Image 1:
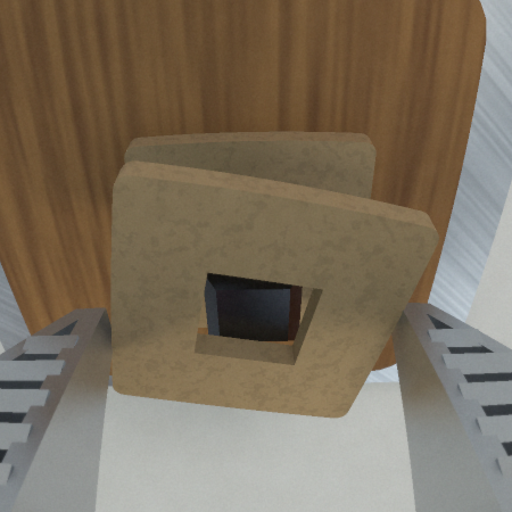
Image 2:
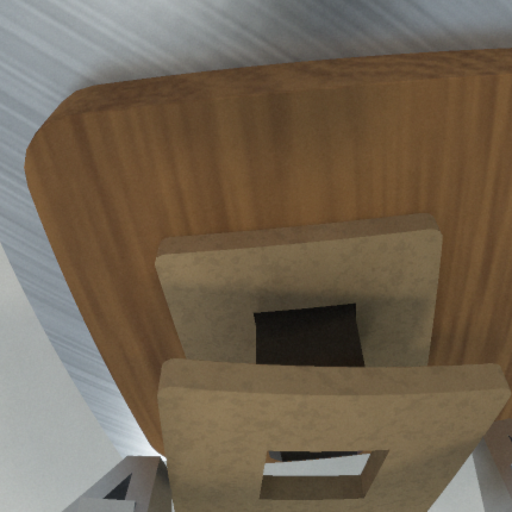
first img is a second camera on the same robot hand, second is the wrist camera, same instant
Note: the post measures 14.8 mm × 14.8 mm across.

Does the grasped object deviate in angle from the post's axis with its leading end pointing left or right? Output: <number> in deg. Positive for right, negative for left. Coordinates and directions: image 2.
0
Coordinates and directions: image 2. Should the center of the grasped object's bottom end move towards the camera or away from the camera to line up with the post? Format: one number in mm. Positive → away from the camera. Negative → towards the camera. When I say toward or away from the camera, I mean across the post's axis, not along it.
-2.9
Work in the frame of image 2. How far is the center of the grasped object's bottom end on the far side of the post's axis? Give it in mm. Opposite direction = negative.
2.9
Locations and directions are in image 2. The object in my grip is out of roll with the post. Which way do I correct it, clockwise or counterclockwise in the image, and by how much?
Counterclockwise, by 12°.
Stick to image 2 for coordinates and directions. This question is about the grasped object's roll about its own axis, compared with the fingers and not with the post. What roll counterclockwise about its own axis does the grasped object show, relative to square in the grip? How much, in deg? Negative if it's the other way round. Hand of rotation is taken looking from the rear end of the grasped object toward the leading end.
-12
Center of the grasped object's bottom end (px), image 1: x=254, y=303
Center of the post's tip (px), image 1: x=253, y=316
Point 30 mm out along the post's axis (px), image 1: x=256, y=497
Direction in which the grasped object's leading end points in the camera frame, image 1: [0.01, -0.72, 0.69]
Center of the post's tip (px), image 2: x=317, y=441
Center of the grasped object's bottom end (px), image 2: x=317, y=452
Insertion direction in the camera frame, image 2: [-0.07, -0.48, 0.88]
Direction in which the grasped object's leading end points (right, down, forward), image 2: [-0.07, -0.48, 0.88]
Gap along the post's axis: 0.2 mm
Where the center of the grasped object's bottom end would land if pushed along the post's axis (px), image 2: x=317, y=451
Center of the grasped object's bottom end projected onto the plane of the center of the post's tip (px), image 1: x=254, y=302
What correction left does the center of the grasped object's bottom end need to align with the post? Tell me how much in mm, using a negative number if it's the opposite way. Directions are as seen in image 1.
0.2
